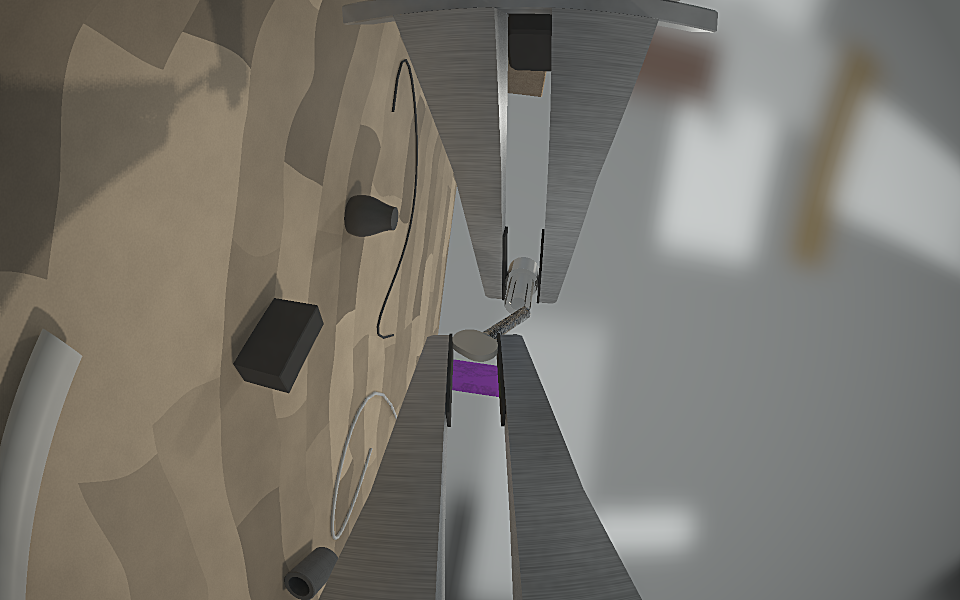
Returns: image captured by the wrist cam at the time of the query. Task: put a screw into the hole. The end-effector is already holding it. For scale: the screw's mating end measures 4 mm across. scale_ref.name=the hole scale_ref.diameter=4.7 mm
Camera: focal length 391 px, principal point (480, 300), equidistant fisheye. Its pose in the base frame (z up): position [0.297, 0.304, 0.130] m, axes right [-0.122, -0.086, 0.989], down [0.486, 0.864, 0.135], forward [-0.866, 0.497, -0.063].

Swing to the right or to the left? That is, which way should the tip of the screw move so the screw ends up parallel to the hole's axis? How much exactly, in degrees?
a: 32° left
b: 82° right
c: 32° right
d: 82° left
a
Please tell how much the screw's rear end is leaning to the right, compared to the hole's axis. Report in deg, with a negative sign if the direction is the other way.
-32
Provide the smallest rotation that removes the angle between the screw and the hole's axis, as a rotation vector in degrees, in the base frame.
[0, -32, -2]
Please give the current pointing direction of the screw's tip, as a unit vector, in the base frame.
[-0.82, -0.05, 0.57]
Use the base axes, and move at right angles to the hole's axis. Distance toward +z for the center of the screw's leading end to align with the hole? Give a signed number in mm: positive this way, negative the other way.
-3.0
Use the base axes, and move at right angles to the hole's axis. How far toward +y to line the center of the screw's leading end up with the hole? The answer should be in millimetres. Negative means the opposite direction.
-1.0
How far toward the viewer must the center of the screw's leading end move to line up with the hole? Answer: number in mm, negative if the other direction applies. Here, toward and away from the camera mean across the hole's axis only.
1.0
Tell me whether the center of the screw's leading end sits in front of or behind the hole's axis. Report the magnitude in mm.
behind, 1.0 mm
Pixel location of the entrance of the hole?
(517, 304)
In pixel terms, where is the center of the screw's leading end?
(526, 312)
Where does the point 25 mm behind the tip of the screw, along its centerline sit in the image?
(470, 348)
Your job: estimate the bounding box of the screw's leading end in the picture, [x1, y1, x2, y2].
[520, 306, 531, 318]
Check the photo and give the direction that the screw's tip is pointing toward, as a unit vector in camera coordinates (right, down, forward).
[0.67, -0.36, 0.64]
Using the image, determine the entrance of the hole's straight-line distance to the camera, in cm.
12.3 cm
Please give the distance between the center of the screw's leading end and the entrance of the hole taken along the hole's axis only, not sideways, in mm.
2.4 mm
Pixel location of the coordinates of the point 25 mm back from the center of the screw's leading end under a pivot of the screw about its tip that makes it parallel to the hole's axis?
(518, 362)
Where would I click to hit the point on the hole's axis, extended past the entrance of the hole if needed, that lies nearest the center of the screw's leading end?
(516, 308)
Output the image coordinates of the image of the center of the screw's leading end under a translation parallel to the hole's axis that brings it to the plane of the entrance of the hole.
(526, 308)
